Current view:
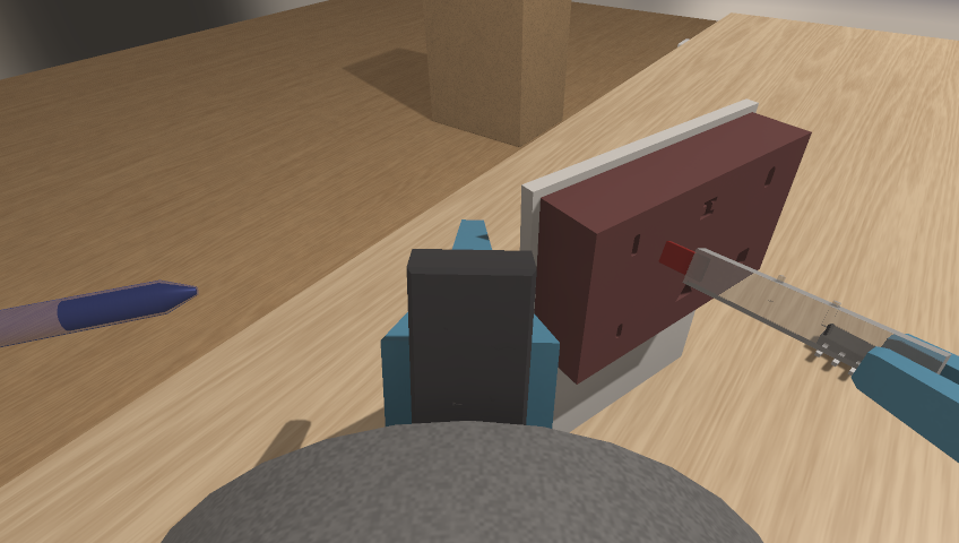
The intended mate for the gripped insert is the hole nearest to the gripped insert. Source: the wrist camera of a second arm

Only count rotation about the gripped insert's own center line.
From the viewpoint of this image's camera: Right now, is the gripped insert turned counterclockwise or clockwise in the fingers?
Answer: Clockwise

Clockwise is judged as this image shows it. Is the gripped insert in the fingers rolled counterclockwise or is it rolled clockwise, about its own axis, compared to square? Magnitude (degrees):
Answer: 12° clockwise

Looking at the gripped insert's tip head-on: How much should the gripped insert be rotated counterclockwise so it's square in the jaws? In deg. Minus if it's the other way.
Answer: -12
